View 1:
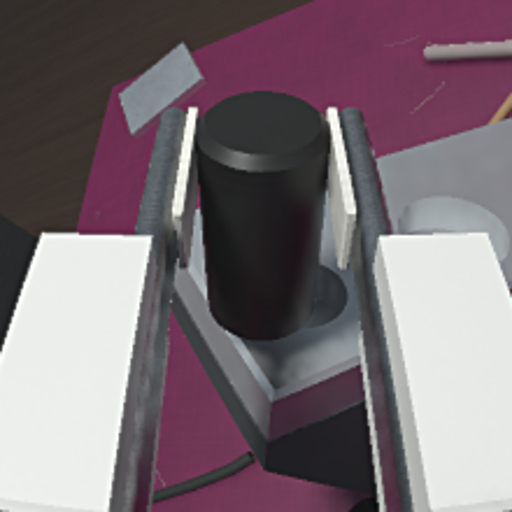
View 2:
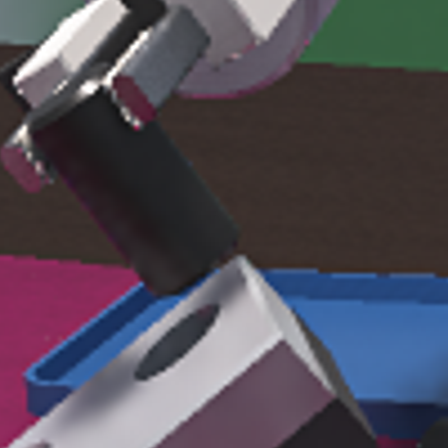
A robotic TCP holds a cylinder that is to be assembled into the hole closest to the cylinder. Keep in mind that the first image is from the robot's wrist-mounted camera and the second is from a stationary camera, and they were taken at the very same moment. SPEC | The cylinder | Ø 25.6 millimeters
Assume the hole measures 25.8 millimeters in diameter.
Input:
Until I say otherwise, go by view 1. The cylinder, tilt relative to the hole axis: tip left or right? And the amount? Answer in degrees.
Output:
1 degree right
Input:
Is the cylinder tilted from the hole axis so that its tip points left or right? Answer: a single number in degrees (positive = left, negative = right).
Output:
-1
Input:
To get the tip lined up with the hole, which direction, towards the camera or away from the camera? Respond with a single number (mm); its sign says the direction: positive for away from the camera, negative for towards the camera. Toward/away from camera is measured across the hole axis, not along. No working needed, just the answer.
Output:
13.1
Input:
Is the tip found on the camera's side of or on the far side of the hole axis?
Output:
camera's side
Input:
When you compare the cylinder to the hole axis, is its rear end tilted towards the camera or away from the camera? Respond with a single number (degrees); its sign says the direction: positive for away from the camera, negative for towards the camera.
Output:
-4
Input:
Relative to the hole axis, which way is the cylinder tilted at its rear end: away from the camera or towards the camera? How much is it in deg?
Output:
4 degrees towards
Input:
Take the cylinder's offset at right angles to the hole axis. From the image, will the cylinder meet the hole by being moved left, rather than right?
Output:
No
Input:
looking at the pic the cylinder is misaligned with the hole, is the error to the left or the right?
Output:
to the left
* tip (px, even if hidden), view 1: (261, 303)
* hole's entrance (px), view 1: (299, 292)
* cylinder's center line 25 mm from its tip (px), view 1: (262, 228)
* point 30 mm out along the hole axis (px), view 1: (308, 202)
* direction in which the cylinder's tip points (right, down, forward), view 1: [0.00, 0.82, 0.57]
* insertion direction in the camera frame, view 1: [-0.03, 0.85, 0.52]
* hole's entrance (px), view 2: (177, 341)
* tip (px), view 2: (201, 268)
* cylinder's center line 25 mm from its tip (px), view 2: (136, 184)
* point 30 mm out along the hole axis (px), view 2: (94, 247)
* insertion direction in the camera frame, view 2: [0.61, 0.75, 0.24]
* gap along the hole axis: 8.3 mm
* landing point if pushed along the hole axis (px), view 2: (223, 294)
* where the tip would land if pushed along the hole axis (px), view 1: (260, 326)
